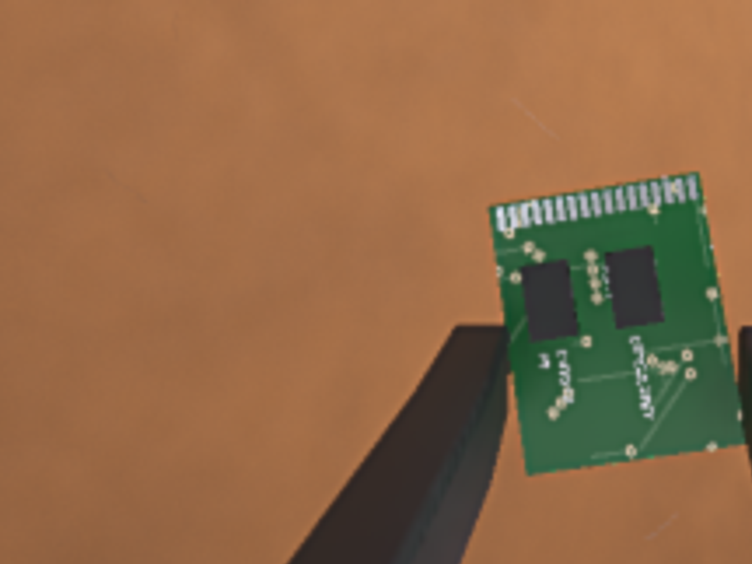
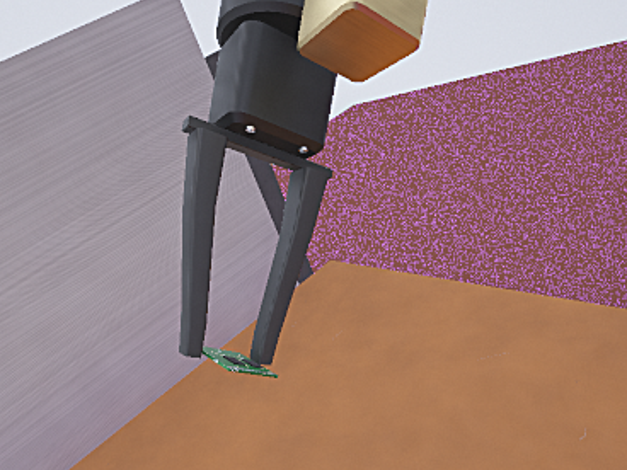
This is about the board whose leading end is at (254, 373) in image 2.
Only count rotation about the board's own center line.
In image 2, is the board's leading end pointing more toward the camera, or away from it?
Toward
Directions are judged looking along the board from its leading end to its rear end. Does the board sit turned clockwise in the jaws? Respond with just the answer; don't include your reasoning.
Yes
